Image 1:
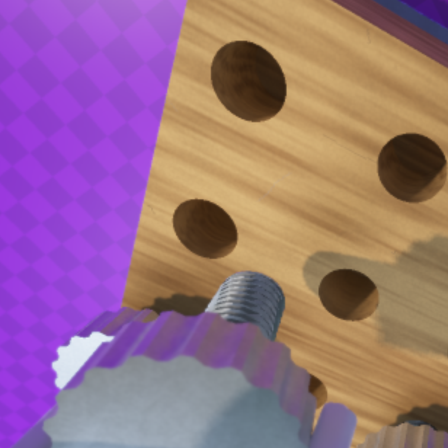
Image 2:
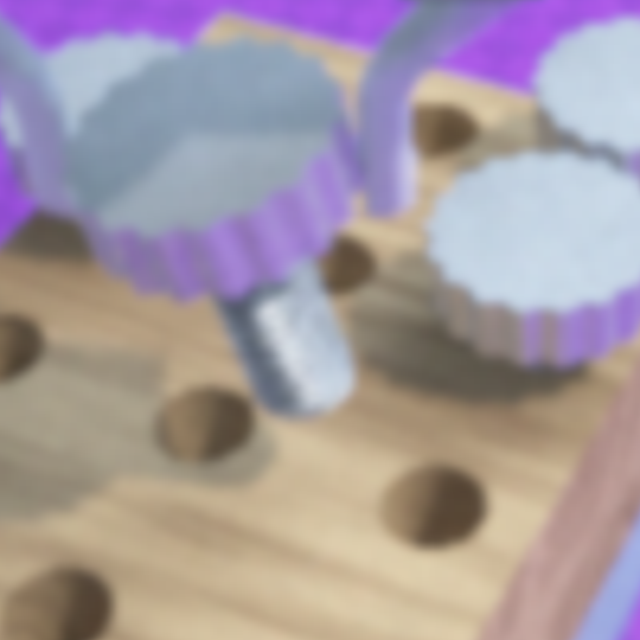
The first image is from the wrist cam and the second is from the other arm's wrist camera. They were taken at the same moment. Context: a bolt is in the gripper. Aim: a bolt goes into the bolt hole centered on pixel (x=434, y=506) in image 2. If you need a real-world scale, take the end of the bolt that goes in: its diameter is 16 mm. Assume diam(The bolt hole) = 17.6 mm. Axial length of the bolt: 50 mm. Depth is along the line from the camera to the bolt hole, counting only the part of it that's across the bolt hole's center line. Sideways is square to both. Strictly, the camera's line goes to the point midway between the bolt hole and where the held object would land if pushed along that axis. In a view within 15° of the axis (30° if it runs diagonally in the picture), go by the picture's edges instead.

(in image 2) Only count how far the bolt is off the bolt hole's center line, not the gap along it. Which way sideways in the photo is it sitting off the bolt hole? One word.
left
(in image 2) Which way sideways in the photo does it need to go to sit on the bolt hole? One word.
right
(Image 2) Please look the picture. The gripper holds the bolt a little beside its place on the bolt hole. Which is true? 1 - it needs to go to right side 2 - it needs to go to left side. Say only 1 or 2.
1
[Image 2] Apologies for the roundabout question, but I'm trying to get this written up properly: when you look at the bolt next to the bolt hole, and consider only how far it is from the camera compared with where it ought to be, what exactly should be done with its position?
Move it closer to the camera
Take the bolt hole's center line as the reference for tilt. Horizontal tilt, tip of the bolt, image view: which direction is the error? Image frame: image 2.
Right
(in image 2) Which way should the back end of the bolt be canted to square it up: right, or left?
It should be canted right.
